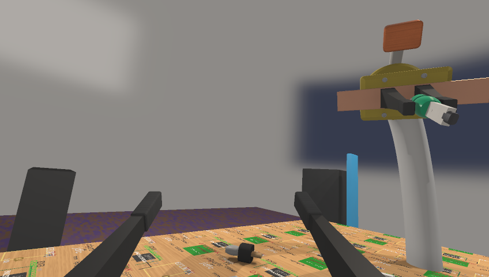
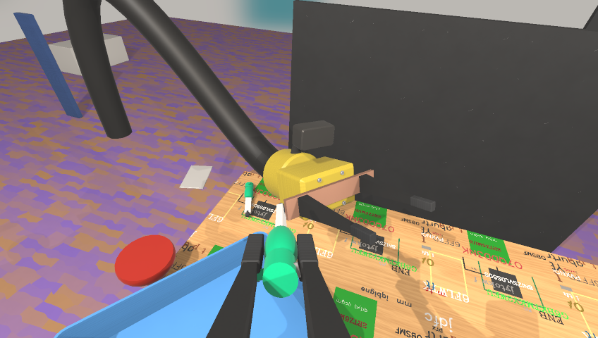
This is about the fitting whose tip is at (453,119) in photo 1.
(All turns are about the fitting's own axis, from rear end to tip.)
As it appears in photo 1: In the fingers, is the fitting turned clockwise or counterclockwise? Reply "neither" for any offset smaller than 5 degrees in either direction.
Clockwise
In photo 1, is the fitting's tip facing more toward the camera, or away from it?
Toward
